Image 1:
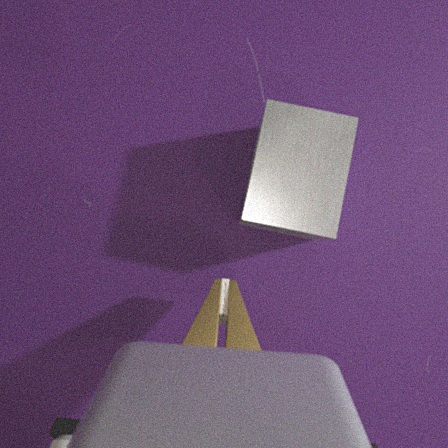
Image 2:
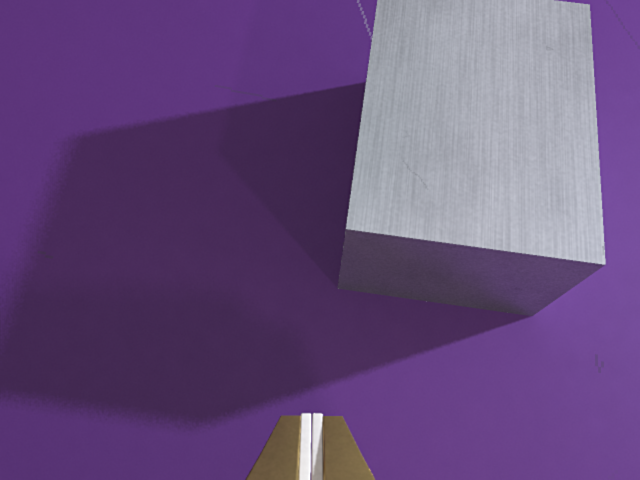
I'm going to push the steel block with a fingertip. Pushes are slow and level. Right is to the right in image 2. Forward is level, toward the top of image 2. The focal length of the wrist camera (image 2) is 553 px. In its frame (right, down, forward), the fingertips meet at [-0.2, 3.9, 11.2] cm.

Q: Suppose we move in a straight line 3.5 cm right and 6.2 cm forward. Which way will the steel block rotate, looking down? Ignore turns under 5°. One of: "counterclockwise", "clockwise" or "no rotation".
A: no rotation

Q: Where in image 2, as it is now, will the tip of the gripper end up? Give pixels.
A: [452, 166]

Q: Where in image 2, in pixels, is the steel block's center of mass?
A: [458, 152]

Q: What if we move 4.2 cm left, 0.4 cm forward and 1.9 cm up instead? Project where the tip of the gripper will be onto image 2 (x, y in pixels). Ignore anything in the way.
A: [68, 403]

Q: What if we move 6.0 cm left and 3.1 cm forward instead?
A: [43, 284]

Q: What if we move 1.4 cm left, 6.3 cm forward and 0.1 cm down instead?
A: [255, 164]
